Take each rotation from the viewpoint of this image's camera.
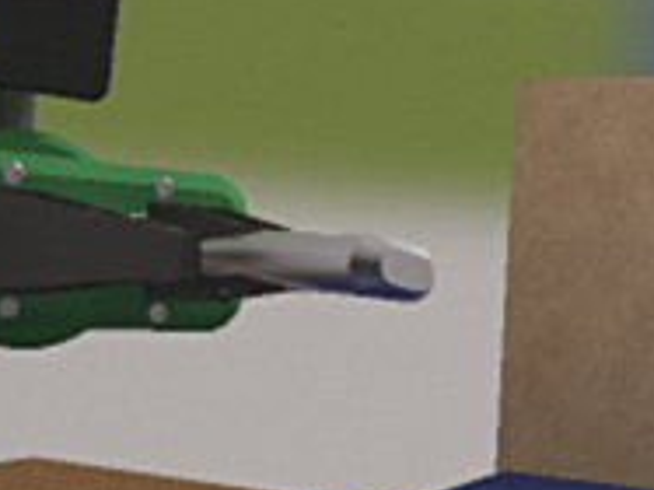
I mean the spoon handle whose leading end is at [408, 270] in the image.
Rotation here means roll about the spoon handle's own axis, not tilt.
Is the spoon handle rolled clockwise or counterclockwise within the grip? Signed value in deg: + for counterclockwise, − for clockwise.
-11.1

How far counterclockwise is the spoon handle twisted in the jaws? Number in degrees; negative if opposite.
-11.1
